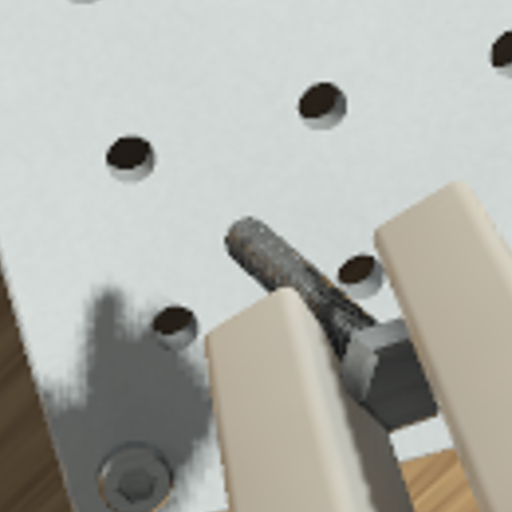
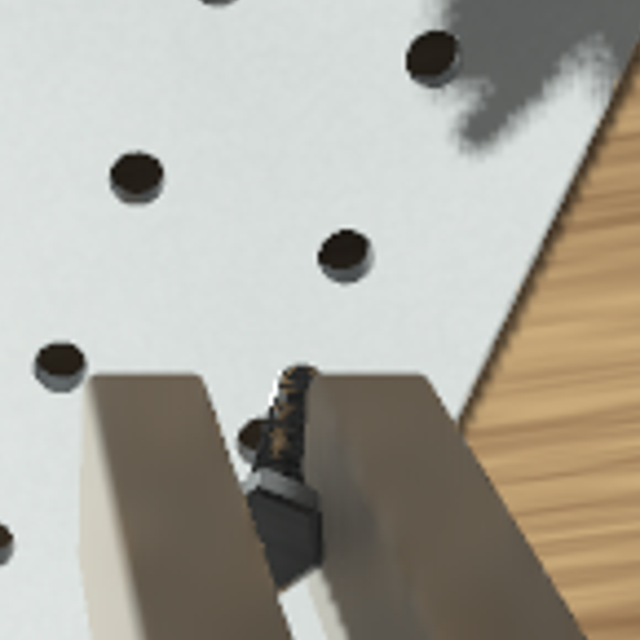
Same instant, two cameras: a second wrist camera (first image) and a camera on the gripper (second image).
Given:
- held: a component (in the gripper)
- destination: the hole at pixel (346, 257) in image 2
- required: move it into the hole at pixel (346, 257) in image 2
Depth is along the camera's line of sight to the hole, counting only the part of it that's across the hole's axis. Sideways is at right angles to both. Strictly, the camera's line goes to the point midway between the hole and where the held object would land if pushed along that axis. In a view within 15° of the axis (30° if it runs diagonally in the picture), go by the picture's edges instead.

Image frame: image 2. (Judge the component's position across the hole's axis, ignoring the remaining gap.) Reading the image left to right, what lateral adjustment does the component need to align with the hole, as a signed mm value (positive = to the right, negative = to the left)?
+4.8 mm
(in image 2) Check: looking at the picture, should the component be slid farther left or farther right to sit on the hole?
Farther right
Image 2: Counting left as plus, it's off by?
4.8 mm
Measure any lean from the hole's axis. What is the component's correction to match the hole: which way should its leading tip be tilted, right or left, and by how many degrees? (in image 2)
Left, 7 degrees
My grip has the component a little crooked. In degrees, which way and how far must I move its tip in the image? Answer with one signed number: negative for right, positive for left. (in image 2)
7°
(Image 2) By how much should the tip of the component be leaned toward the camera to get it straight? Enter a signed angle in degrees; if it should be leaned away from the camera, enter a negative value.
5°
